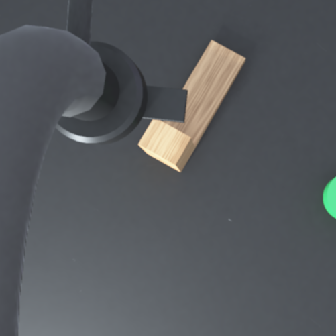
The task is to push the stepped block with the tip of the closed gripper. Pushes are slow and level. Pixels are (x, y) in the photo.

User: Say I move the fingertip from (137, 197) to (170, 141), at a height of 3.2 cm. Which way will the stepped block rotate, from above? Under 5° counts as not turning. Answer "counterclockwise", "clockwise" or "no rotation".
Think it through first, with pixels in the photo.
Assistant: In the photo, it goes mostly up.
The center of mass is at (182, 124).
The push's line passes through the center of mass.
Pushing up, through the center of mass, slides it with almost no turn.
Answer: no rotation
